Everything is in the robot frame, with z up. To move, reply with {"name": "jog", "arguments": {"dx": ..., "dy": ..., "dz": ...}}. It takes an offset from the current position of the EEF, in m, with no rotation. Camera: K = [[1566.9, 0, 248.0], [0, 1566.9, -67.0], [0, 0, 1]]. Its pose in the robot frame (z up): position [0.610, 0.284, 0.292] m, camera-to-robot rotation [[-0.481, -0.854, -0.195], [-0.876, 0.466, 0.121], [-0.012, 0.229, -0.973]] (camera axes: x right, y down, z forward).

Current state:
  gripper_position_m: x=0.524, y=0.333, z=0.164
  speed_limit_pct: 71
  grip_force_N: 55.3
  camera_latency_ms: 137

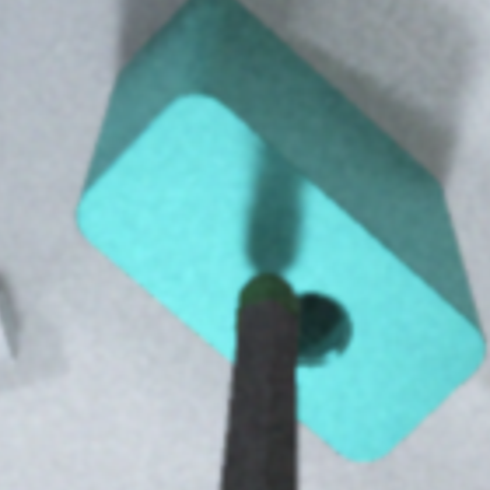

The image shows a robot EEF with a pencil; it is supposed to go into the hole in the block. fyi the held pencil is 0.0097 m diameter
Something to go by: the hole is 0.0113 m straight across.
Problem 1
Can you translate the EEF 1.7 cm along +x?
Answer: {"name": "jog", "arguments": {"dx": 0.017, "dy": 0.000, "dz": 0.000}}

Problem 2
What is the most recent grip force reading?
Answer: 55.3 N

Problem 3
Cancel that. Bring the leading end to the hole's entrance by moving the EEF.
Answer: {"name": "jog", "arguments": {"dx": -0.011, "dy": -0.002, "dz": -0.008}}
